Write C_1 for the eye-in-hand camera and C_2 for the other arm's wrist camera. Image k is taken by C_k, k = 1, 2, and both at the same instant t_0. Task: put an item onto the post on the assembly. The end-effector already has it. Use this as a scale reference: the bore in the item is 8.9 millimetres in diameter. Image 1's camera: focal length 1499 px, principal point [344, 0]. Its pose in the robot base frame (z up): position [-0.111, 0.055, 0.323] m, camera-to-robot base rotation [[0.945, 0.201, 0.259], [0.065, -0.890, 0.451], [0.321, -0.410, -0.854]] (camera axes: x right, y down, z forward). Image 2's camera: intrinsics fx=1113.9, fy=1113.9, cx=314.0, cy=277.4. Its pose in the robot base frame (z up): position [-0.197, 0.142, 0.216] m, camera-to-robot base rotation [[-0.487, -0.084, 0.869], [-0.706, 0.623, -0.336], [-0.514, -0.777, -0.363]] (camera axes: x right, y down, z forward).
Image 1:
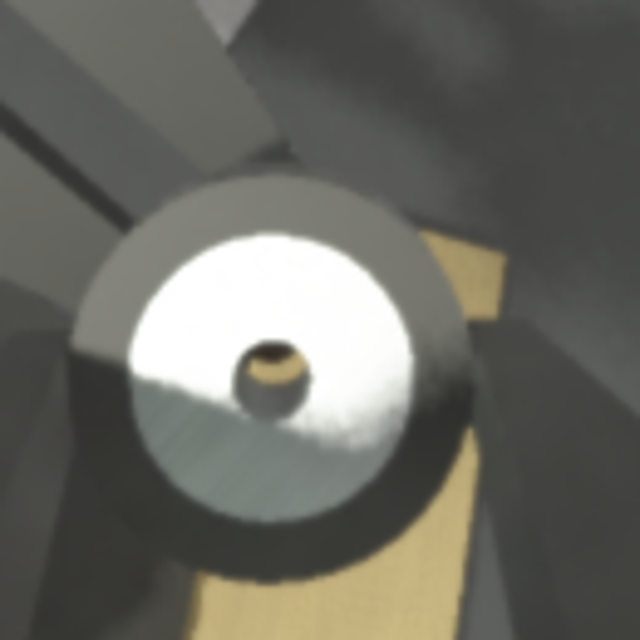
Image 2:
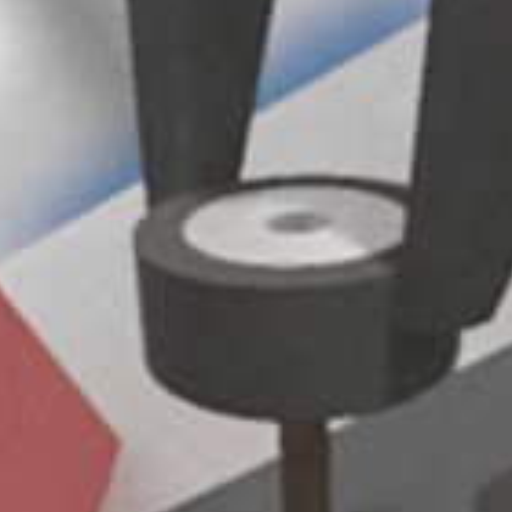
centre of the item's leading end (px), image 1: [275, 344]
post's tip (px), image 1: [271, 336]
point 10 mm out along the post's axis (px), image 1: [269, 355]
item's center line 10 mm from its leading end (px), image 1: [273, 363]
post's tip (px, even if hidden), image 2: [301, 358]
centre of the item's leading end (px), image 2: [302, 347]
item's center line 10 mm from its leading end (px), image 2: [300, 279]
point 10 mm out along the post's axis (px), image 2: [299, 290]
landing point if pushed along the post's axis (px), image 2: [303, 355]
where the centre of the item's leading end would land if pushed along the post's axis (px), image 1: [275, 342]

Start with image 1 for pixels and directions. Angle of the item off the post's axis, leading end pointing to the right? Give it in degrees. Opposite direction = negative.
0

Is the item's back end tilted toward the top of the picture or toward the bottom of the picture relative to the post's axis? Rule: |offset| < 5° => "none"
none

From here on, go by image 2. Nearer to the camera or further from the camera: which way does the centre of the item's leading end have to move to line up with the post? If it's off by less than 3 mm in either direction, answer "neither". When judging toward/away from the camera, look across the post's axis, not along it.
neither
